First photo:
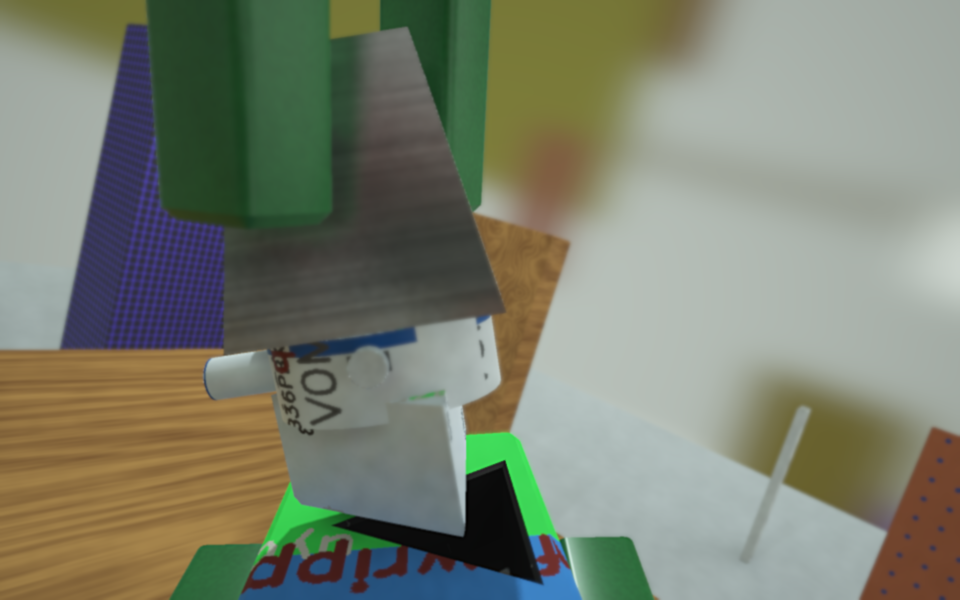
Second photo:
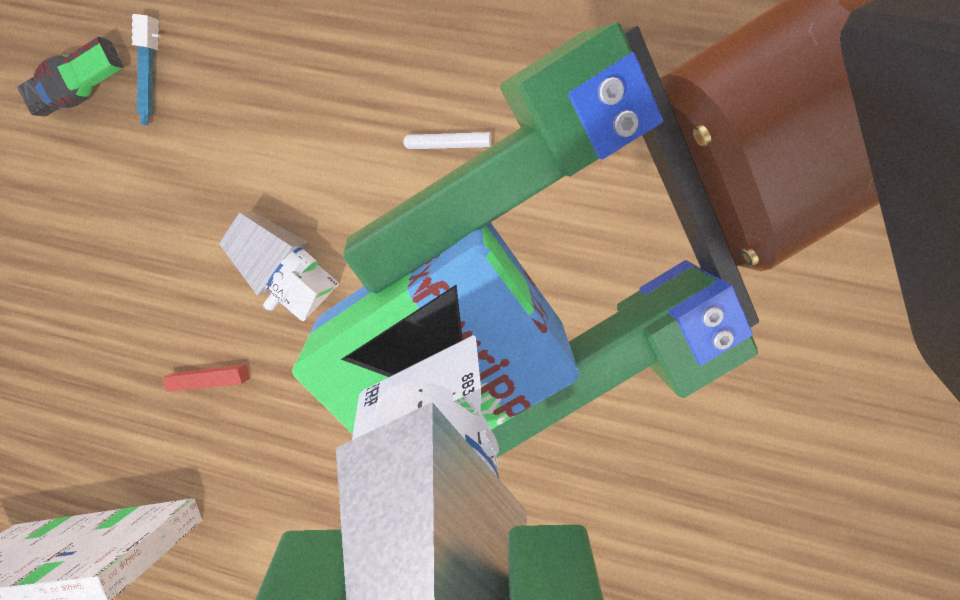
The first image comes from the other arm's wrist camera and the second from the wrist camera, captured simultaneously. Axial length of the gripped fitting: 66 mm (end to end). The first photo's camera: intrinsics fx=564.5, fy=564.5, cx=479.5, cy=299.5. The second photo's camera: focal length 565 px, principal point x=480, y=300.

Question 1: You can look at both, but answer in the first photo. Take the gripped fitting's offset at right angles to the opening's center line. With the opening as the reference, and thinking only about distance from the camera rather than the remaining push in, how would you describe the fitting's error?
Further from the camera than the target

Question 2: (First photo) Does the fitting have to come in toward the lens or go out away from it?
in

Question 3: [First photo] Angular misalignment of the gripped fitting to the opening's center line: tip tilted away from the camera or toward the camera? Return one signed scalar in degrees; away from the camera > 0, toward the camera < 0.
-2

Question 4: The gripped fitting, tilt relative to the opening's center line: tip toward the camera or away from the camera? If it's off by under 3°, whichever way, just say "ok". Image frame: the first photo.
ok

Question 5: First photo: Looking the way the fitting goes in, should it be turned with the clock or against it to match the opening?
Against it

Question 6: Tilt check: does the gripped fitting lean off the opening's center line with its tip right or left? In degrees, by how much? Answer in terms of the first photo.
Right, 7°

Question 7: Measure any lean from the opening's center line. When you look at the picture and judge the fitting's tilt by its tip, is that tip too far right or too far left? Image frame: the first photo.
The tip is too far right.

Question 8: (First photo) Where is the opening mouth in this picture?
x=458, y=515

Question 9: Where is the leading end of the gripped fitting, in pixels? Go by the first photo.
x=409, y=488

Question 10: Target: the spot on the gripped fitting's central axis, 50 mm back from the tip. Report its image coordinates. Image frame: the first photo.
x=349, y=168

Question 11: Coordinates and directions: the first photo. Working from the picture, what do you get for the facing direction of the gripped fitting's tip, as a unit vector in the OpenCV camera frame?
[0.15, 0.97, 0.18]

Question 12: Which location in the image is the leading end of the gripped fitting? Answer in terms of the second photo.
x=437, y=386

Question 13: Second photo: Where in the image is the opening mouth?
x=422, y=352

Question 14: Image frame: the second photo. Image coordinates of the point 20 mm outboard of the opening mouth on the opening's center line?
x=416, y=401

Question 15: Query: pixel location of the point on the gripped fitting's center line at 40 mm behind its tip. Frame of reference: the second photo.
x=438, y=535

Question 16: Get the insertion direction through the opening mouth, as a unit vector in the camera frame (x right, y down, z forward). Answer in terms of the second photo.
[-0.03, -0.44, 0.90]

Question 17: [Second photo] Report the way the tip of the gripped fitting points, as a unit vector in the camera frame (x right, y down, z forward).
[-0.07, -0.55, 0.83]

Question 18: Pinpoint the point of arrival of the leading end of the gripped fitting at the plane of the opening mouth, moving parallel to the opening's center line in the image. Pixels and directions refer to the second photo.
x=437, y=375

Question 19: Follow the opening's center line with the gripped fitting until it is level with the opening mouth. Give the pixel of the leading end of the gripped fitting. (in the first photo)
x=411, y=515

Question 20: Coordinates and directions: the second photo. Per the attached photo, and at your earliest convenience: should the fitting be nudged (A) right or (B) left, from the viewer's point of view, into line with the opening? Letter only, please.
B

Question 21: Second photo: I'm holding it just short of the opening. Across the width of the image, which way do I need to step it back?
To the left.
